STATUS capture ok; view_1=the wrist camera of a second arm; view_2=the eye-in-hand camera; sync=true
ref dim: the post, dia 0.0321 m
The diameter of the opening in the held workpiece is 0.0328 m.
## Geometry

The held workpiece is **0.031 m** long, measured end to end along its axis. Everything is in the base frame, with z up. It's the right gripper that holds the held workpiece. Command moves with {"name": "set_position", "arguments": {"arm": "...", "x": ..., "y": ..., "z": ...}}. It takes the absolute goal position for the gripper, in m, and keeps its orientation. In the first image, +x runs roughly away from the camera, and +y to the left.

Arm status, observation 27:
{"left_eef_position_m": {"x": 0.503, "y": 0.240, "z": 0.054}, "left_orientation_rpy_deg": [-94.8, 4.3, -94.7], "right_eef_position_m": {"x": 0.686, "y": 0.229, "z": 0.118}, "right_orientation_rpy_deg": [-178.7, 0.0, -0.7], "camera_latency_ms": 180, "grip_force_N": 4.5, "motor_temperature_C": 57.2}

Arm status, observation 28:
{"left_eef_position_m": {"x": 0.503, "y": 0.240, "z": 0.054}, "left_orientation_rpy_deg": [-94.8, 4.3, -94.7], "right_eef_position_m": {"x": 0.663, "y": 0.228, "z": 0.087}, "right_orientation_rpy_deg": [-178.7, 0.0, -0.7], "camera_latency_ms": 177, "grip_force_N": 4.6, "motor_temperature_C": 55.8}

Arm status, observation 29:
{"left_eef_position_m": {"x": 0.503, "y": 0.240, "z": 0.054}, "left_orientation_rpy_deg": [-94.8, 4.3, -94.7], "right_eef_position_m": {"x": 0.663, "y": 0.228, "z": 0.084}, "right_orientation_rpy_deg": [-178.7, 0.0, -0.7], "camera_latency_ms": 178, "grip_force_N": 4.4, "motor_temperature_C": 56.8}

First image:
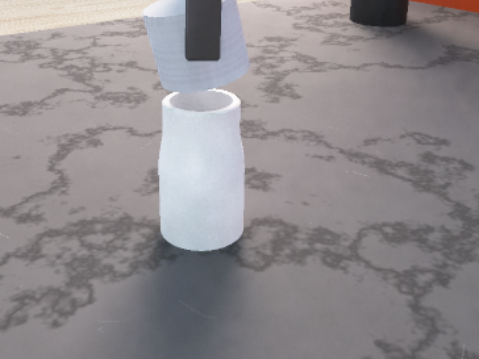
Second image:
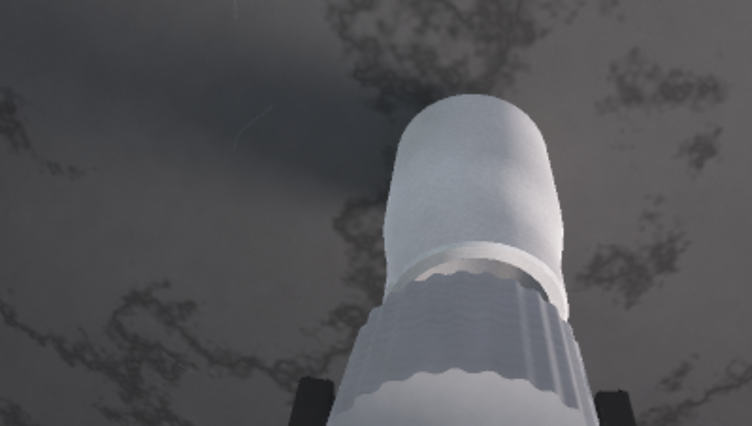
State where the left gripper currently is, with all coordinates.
{"x": 0.503, "y": 0.240, "z": 0.054}

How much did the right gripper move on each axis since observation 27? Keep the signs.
{"x": -0.023, "y": -0.001, "z": -0.034}
